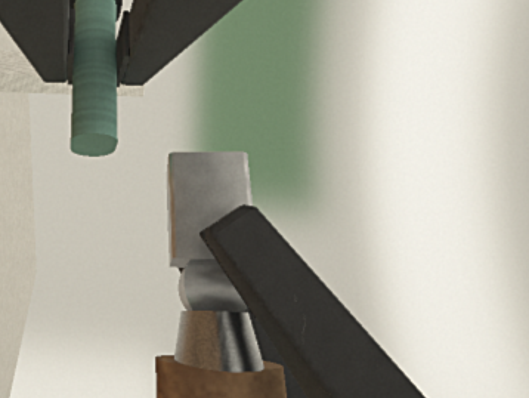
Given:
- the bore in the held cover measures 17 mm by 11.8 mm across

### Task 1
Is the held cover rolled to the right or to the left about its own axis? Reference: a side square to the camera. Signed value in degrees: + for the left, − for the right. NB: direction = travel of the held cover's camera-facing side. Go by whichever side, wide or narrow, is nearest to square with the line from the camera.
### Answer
-6.2
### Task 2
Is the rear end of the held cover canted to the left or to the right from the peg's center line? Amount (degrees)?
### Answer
Left, 1.4°
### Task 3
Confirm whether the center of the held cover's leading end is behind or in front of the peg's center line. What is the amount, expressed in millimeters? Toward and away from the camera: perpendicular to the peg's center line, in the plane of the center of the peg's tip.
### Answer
Behind, 15 mm
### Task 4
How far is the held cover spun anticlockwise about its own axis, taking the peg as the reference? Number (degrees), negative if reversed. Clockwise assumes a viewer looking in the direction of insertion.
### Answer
9.9
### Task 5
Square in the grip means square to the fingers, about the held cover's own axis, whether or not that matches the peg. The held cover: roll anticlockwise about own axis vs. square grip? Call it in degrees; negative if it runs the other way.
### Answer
9.9
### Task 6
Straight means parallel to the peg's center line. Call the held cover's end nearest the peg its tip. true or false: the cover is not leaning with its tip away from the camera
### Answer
true
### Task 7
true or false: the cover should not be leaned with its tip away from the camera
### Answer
false
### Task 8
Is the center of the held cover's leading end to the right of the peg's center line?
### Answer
Yes
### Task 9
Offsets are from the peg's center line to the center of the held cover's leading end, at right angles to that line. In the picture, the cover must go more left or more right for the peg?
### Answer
More left
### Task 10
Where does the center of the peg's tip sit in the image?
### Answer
(93, 145)
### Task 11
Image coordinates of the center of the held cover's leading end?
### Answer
(203, 165)
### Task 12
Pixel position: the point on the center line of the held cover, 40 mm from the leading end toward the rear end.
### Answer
(215, 350)
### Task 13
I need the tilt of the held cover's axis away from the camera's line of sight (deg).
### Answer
74.5°
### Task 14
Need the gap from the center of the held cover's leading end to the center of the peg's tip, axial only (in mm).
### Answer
1 mm
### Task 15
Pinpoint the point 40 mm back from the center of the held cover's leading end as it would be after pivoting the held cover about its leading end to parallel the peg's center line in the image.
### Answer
(221, 350)
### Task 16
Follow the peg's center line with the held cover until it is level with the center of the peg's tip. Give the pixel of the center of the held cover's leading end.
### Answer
(202, 162)
